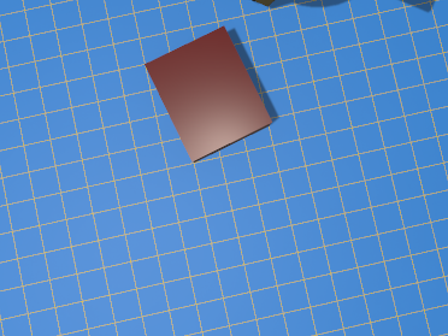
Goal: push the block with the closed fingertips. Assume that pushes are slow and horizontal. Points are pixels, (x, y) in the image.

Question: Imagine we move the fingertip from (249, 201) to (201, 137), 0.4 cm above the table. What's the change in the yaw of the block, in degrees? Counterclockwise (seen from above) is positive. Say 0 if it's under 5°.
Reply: -25
